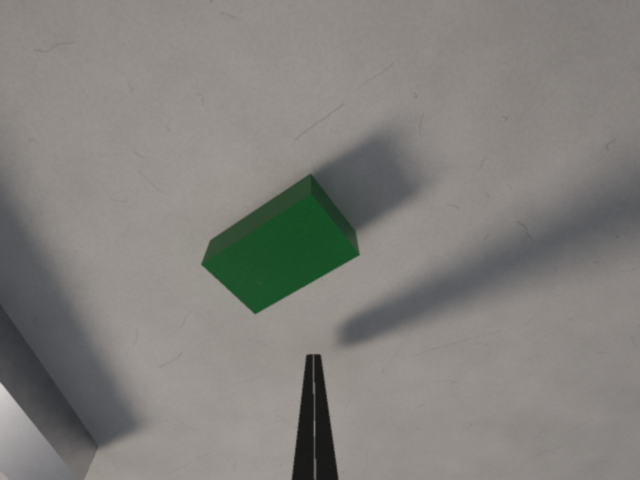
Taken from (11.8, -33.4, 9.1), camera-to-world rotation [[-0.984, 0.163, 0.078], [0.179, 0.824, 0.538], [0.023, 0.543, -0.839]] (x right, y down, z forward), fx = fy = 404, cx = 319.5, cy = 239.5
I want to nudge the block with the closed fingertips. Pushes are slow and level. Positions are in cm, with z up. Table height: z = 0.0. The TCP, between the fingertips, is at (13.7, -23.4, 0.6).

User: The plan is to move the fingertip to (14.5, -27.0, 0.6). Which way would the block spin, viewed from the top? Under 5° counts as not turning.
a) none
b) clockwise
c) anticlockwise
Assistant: b

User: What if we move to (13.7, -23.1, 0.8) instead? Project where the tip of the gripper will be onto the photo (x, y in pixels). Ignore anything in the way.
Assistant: (315, 377)

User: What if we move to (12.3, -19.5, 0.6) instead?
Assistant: (371, 430)
